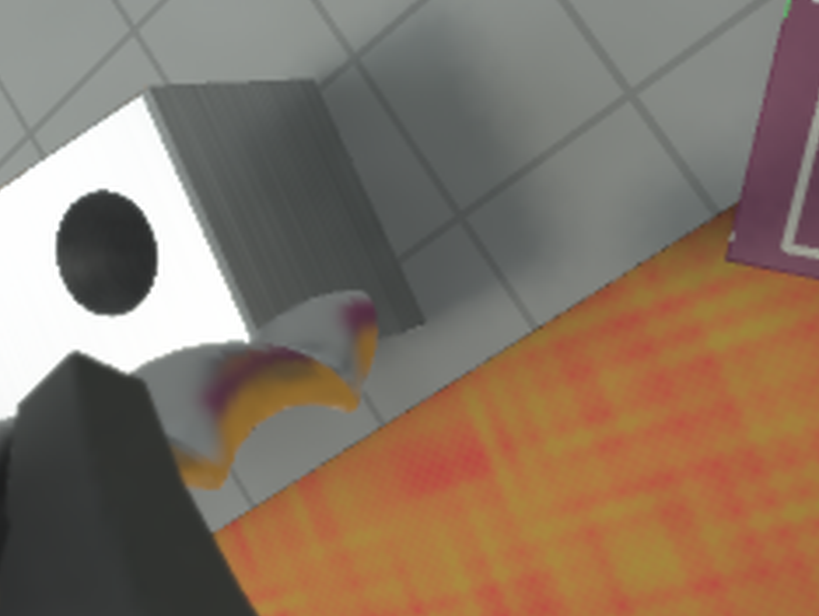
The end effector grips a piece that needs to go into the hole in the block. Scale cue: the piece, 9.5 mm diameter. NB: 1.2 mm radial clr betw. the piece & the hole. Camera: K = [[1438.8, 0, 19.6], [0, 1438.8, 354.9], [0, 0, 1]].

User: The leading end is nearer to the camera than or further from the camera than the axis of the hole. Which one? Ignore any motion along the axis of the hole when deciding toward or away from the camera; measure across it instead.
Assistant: Nearer

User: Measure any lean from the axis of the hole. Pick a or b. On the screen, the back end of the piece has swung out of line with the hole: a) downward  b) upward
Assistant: a

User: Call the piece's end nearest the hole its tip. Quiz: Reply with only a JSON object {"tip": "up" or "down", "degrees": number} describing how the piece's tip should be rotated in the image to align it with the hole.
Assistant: {"tip": "down", "degrees": 2}

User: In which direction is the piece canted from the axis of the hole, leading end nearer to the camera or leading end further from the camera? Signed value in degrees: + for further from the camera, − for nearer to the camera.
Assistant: 6

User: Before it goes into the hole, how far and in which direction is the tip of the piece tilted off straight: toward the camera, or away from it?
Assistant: 6° away from the camera

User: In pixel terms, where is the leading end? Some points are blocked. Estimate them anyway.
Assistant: x=350, y=346

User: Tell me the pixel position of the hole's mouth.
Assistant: x=105, y=253

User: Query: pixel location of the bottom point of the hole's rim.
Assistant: x=121, y=316

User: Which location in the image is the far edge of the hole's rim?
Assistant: x=57, y=268

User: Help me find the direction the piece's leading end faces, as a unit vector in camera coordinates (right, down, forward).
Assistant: [0.55, -0.18, 0.81]

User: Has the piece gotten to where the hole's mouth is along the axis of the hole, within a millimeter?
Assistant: Yes

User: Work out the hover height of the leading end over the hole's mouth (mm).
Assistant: 0 mm

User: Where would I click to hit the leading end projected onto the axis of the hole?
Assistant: x=102, y=254

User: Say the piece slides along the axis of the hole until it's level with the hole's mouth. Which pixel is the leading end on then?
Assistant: x=352, y=345
